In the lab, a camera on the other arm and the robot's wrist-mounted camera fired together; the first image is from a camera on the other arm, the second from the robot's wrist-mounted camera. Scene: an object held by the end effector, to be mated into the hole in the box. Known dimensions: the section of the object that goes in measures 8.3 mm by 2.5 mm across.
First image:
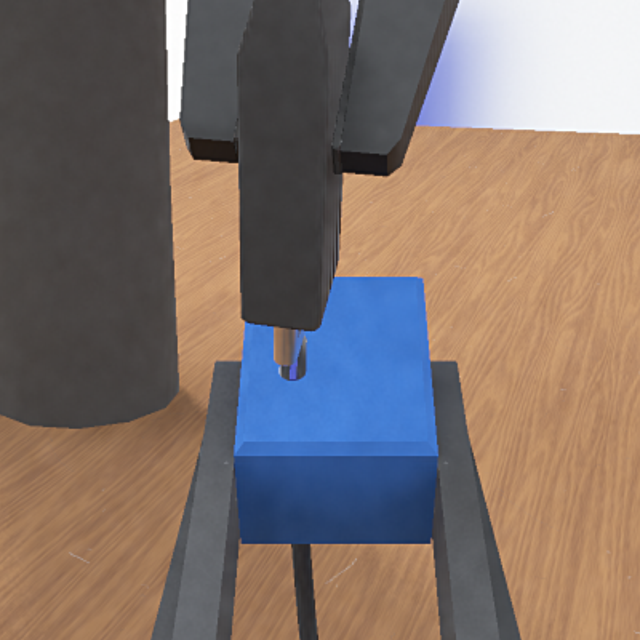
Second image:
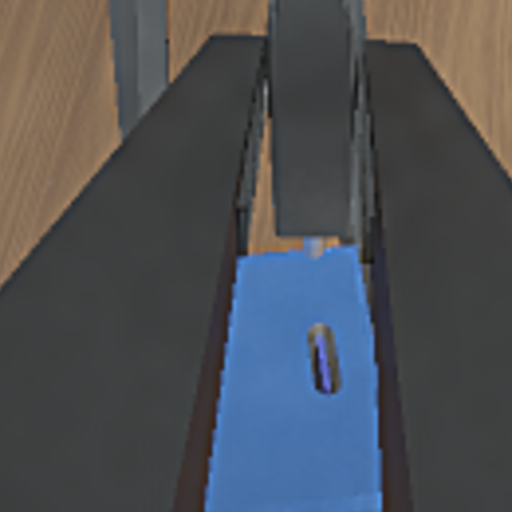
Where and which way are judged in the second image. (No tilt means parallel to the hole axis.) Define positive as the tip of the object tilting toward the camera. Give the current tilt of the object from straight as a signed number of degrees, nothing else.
-2
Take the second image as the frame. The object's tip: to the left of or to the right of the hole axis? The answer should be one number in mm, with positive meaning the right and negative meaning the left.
-2
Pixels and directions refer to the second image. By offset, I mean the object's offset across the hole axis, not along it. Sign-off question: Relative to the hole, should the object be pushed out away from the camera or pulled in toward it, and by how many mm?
In toward the camera, 10 mm
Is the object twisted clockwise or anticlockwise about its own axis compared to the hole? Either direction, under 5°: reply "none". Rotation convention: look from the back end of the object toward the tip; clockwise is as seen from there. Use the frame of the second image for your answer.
Clockwise
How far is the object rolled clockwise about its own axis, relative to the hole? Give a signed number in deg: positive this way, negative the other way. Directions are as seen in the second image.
9
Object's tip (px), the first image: [290, 343]
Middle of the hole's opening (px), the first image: [293, 355]
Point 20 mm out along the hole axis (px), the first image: [289, 216]
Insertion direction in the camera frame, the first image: [0.00, 0.73, 0.68]
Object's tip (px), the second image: [314, 228]
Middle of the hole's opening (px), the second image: [324, 358]
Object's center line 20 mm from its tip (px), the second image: [313, 110]
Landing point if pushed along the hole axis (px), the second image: [311, 283]
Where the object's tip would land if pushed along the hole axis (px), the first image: [292, 413]
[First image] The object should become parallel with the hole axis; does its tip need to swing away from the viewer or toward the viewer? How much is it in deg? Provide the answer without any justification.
1° away
